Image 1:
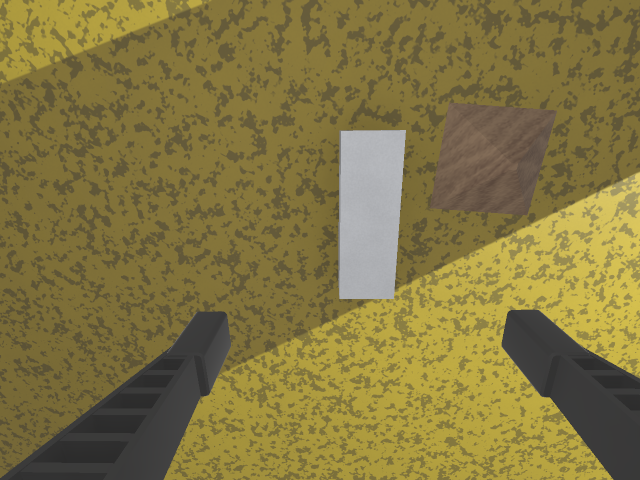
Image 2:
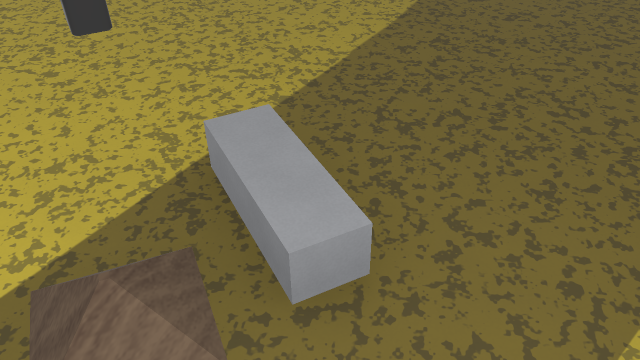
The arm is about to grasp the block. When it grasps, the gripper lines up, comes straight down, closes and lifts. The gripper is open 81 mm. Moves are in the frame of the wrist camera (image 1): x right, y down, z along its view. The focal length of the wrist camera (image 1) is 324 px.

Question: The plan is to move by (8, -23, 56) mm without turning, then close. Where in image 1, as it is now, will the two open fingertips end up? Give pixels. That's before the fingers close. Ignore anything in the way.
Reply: (279, 248) and (452, 246)

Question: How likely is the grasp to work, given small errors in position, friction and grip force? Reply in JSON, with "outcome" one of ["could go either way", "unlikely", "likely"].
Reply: {"outcome": "likely"}

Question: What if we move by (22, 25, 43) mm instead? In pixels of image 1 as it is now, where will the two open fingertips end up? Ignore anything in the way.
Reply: (308, 361) and (498, 360)

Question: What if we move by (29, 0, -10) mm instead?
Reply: (328, 339) and (635, 338)

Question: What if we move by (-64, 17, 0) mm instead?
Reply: (17, 386) and (285, 386)

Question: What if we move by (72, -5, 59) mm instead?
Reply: (413, 285) and (585, 284)
